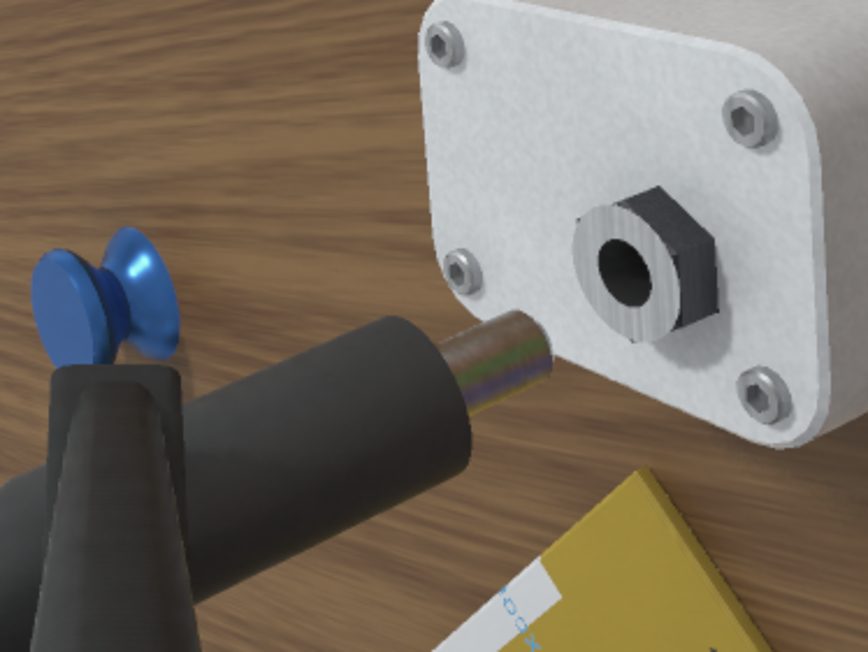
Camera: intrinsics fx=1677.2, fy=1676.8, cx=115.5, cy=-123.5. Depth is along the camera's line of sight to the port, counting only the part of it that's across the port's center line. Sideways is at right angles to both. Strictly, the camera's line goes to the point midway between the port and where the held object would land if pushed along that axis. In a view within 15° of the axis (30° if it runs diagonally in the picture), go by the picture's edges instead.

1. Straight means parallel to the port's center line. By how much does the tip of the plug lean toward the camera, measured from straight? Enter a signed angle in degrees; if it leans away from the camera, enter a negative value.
6°

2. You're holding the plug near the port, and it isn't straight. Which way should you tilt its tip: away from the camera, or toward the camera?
away

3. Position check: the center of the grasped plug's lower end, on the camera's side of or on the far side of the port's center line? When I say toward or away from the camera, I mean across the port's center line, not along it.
Camera's side
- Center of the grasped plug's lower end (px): (535, 340)
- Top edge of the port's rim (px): (608, 240)
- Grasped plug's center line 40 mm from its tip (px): (61, 560)
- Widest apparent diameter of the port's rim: 74 px
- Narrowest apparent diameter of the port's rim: 47 px
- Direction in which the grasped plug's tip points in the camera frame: [0.88, -0.24, 0.42]
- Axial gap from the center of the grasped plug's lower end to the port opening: 18.6 mm
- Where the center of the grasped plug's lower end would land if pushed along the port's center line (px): (705, 270)
